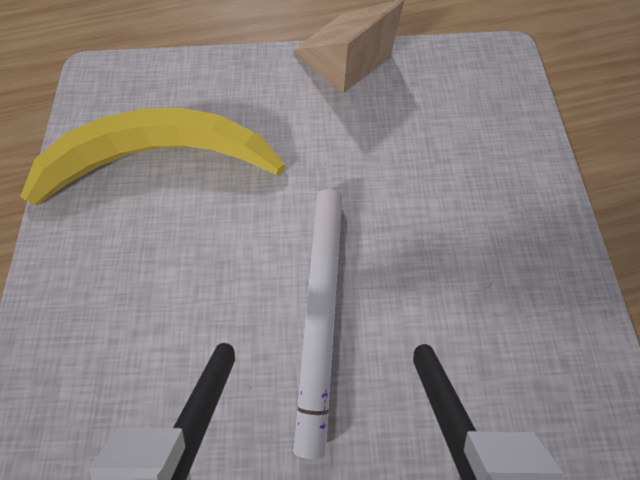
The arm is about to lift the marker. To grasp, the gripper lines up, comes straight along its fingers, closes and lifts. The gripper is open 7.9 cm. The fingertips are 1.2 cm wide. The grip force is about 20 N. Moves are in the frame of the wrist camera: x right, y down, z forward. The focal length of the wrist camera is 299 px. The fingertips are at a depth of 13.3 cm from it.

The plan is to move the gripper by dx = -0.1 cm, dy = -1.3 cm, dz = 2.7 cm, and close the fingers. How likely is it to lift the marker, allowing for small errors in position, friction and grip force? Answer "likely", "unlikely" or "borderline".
borderline

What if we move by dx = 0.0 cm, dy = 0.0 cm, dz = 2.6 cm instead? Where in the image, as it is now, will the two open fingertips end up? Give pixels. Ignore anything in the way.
(249, 335) and (397, 336)

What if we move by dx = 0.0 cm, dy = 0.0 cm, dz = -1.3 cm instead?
(226, 365) and (422, 367)
